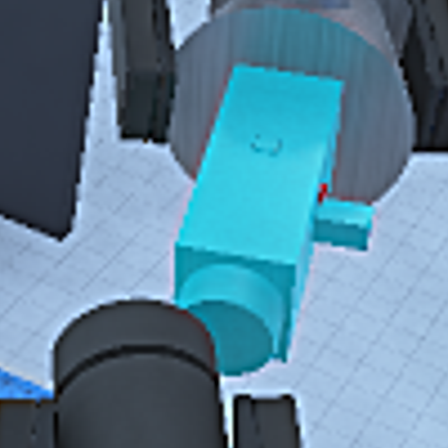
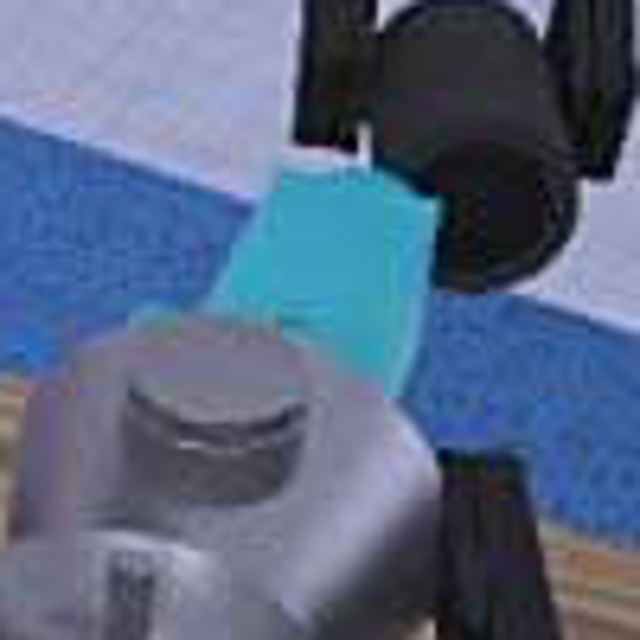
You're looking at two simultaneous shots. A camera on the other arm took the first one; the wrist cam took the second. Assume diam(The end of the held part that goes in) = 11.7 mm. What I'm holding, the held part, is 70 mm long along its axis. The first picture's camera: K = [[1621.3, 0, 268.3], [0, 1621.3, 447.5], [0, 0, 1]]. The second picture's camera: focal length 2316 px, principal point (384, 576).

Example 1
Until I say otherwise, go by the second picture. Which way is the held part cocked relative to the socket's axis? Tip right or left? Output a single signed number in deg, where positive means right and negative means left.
17
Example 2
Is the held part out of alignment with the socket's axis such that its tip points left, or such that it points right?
Right
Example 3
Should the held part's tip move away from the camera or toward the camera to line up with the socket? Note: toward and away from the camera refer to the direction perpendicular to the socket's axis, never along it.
Away
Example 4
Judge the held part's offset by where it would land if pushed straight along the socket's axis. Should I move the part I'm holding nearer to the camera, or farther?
I should move it farther.
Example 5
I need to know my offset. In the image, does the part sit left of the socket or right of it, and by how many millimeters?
Left of it, 9.6 mm
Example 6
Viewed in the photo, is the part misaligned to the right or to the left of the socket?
Left
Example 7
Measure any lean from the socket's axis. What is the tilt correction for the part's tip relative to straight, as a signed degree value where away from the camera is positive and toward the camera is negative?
-4°
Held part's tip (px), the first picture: (222, 339)
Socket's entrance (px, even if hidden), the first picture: (133, 357)
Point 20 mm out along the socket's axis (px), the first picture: (120, 230)
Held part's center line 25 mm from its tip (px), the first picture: (264, 193)
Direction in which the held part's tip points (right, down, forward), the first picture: [-0.18, 0.73, -0.66]
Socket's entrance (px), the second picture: (479, 208)
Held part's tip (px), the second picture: (365, 226)
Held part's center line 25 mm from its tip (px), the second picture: (285, 397)
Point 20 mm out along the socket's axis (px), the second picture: (506, 347)
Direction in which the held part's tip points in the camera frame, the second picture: [0.23, -0.62, 0.75]
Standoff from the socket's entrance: 2.8 mm
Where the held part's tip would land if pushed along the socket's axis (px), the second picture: (363, 208)
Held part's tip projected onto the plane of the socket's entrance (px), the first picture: (225, 357)
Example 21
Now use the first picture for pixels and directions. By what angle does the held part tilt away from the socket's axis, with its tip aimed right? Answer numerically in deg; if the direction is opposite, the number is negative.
-17
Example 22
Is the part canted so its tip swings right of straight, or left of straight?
Left
